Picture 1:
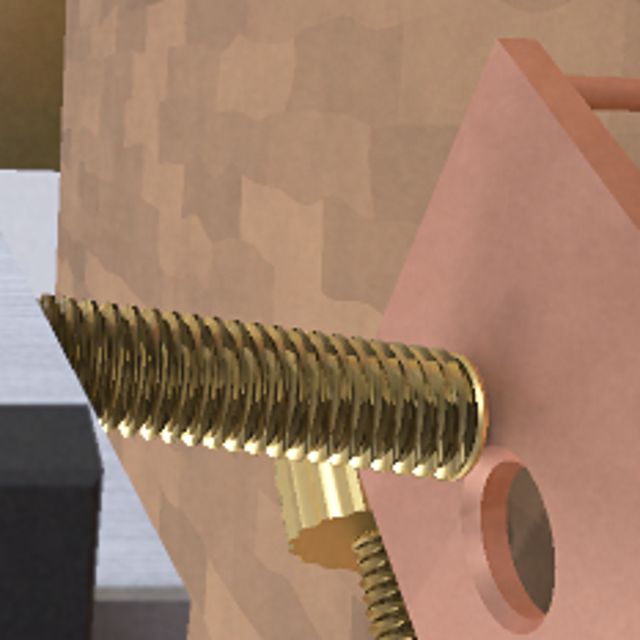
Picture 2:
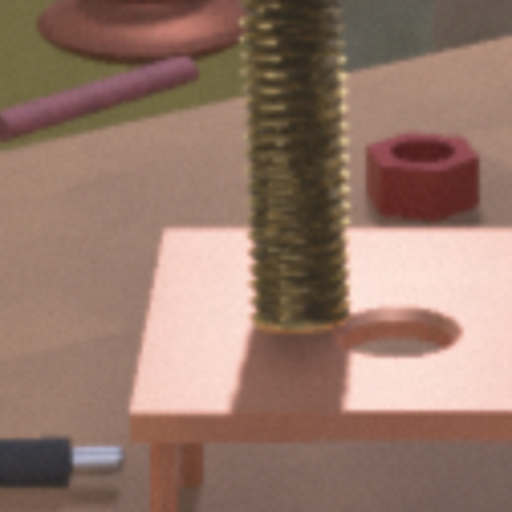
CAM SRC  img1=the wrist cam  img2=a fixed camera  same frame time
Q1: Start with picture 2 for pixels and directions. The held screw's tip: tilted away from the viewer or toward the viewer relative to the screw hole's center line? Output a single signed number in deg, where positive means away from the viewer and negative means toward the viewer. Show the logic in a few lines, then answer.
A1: If it were straight, the held screw would be seen about 67° from end-on
It's seen about 74° from end-on
Its rear end leans 74 - 67 = 7° away from the viewer, so its tip points toward the viewer
Answer: -7
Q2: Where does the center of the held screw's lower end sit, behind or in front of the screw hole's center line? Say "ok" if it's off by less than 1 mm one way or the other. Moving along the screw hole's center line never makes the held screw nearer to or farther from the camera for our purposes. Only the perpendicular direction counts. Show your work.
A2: Picture 2: tip at [300, 319], screw hole at [397, 332]
Picture 1: tip at [454, 415], screw hole at [504, 537]
Let g be the gap along the axis, d the offset away from picture 2's camera, and s the offset to the right in picture 2
s ≈ -18.4 mm
In picture 2 it looks 2.4 mm out along the axis: 0.92 g + 0.39 d + 0.01 s = 2.4
In picture 1 it looks 4.5 mm out along the axis: 0.89 g - 0.38 d - 0.26 s = 4.5
Solving: g = 1.3 mm, d = 3.7 mm
Answer: behind
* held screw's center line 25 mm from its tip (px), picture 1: [295, 393]
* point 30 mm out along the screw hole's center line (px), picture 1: [292, 530]
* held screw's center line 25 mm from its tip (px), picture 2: [297, 192]
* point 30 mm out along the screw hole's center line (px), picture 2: [399, 184]
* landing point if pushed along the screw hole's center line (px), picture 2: [300, 325]
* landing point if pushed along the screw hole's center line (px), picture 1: [462, 415]
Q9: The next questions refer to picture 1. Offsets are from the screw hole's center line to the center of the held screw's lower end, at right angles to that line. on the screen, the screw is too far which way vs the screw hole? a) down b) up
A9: b
